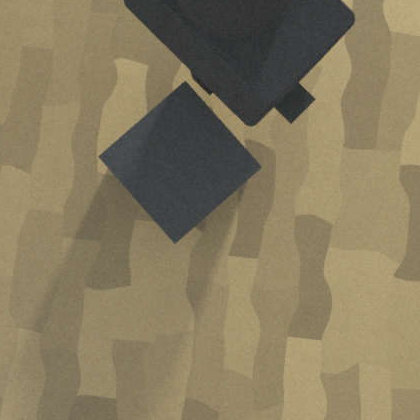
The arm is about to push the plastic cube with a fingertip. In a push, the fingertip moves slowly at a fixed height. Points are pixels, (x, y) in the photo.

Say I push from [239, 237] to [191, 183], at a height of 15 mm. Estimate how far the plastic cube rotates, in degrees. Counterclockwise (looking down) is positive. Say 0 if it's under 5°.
0
